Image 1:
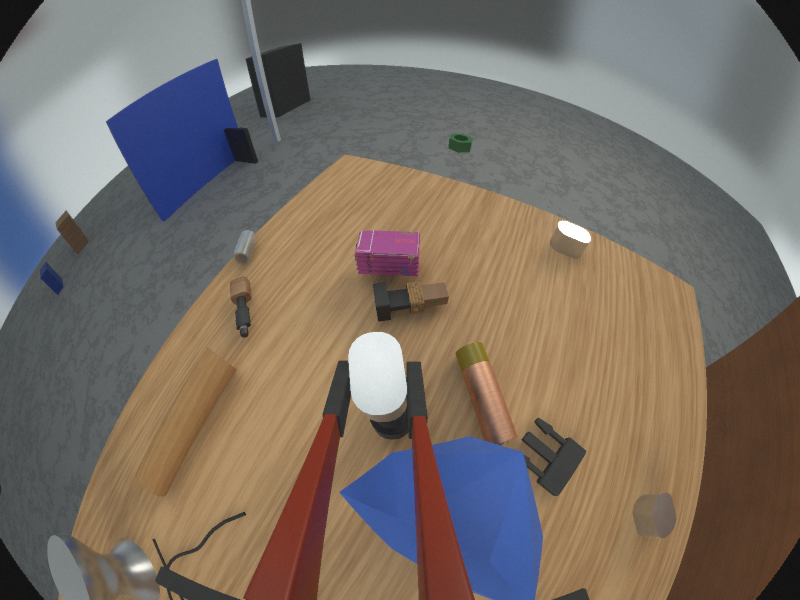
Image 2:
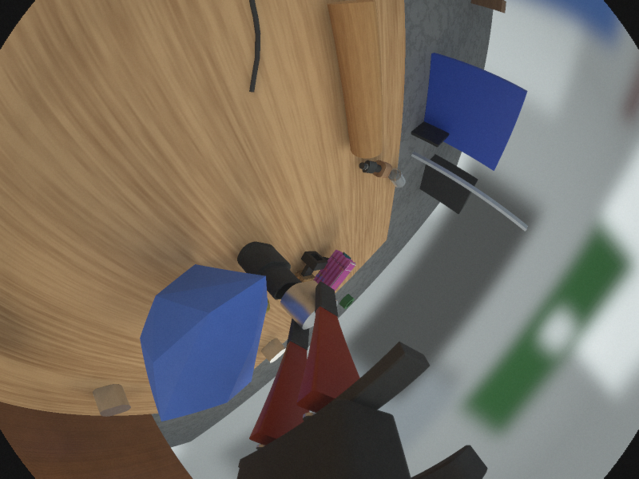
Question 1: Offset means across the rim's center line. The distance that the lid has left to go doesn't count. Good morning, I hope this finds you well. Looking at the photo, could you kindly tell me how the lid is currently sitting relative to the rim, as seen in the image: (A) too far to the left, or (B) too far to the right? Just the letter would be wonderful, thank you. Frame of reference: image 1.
A
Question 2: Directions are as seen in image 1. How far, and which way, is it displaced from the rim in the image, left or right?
2.8 mm left
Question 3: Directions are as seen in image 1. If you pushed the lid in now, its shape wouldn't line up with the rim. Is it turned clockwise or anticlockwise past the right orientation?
It's turned anticlockwise past it.
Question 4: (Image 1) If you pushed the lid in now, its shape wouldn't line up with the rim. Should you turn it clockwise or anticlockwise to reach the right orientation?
Turn it clockwise.
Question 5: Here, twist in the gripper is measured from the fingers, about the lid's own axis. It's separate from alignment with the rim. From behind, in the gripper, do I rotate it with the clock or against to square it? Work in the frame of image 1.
with
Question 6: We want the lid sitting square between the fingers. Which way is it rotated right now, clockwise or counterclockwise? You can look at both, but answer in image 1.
Right now it's rotated counterclockwise, by 7°.
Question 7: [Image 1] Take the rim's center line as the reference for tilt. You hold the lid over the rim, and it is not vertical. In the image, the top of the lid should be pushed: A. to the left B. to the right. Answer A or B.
B
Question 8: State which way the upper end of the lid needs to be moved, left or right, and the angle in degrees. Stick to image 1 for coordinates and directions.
Right, 2 degrees
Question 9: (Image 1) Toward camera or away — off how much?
3.3 mm away from the camera.
